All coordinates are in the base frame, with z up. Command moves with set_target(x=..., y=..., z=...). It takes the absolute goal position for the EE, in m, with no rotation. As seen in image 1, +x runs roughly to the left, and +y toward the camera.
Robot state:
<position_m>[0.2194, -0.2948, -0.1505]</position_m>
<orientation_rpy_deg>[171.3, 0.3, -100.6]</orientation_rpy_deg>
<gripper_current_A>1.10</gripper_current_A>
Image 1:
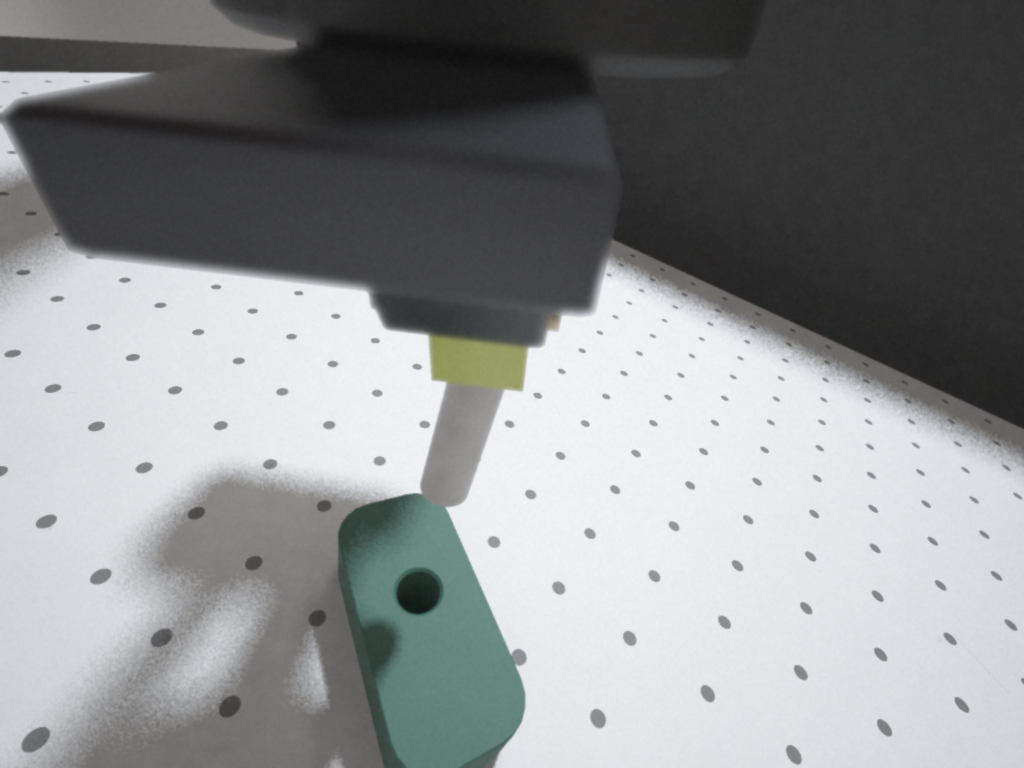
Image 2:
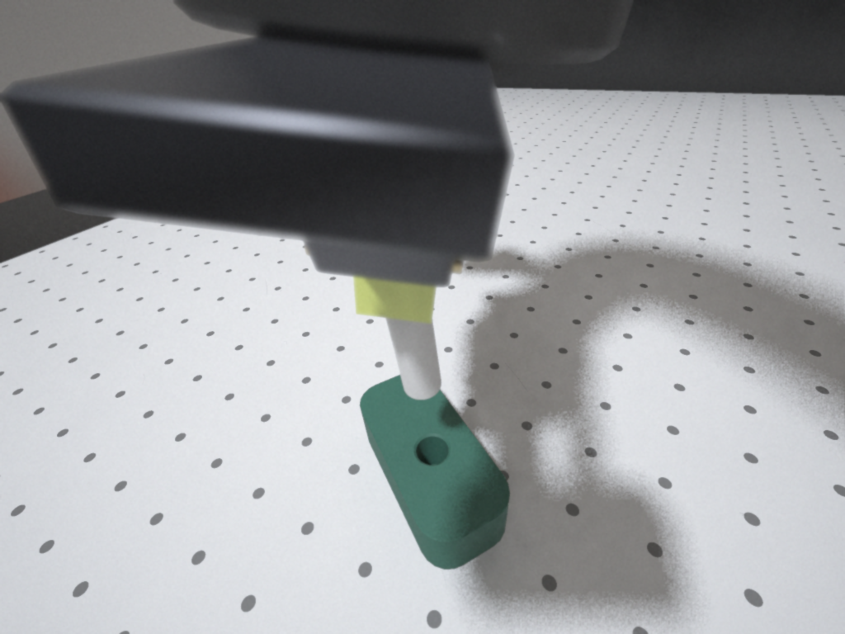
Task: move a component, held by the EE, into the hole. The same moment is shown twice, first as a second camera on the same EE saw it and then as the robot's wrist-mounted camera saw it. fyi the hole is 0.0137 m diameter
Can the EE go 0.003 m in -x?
set_target(x=0.2164, y=-0.2948, z=-0.1505)

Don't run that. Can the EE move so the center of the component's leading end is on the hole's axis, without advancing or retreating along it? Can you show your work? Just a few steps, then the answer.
Now at [0.2194, -0.2948, -0.1505]
Move by [0.0013, 0.0052, 0.0000]
x: 0.2194 + 0.0013 = 0.2207
y: -0.2948 + 0.0052 = -0.2896
z: -0.1505 + 0.0000 = -0.1505
=> set_target(x=0.2207, y=-0.2896, z=-0.1505)
